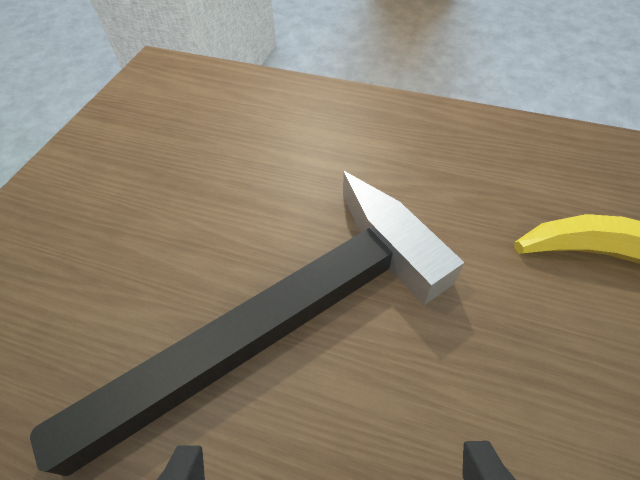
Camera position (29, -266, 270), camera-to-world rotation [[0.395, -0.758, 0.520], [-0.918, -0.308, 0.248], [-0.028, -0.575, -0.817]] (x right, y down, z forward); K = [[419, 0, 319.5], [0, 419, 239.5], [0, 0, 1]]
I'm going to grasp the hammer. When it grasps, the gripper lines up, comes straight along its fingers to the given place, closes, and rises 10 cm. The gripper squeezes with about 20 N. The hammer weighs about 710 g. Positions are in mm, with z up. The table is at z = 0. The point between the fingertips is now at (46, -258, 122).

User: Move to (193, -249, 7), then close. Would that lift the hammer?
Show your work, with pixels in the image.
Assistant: Open fingertips: (342, 270) and (454, 267)
Their height above the table: 7 mm
Way in: a finger hits the hammer at (333, 289).
Answer: No

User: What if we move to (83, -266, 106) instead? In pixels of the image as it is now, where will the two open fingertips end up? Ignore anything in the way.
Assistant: (283, 379) and (493, 375)

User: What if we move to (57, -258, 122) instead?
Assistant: (222, 427) and (469, 423)

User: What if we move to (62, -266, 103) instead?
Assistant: (258, 435) and (479, 432)
